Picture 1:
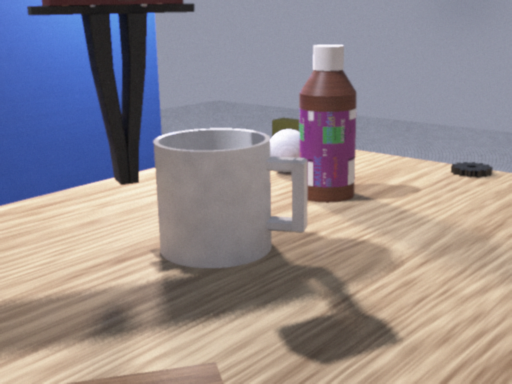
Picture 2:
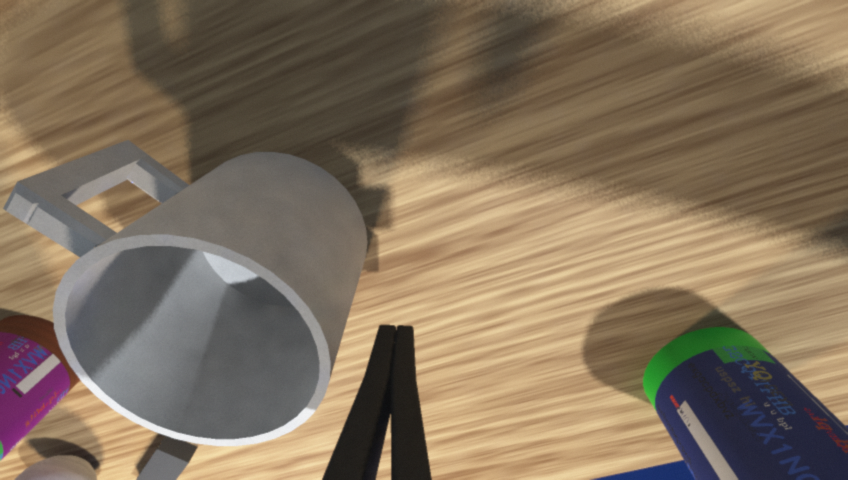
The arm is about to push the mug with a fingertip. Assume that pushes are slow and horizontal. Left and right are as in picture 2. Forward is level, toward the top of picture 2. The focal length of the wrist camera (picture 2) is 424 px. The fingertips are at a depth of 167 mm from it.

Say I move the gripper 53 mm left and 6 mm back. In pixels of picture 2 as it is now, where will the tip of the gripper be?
(265, 355)

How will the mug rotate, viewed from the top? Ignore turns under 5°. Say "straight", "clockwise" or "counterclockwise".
clockwise
